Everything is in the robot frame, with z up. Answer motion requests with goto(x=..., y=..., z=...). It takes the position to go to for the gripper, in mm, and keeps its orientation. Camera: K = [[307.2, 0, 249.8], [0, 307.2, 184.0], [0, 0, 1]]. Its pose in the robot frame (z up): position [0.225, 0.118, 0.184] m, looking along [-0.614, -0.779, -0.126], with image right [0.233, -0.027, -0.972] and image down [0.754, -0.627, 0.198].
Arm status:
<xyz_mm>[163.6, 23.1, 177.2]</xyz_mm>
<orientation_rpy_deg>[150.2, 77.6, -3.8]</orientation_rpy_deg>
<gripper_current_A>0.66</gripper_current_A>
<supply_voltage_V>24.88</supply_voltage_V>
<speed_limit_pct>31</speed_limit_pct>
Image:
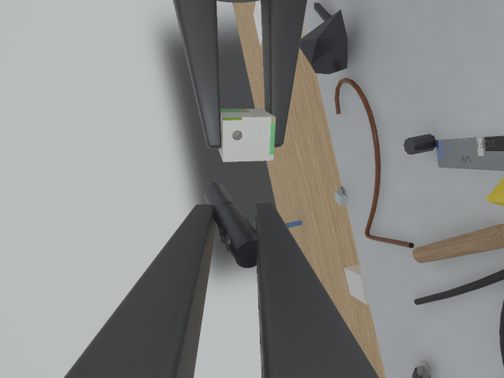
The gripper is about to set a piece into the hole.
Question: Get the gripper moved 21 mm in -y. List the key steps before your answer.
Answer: Now at [163.6, 23.1, 177.2]
Move by [0.0, -21.0, 0.0]
x: 163.6 + 0.0 = 163.6
y: 23.1 - 21.0 = 2.1
z: 177.2 + 0.0 = 177.2
=> goto(x=163.6, y=2.1, z=177.2)
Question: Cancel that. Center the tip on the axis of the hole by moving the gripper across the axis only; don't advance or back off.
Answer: goto(x=156.1, y=36.6, z=160.1)
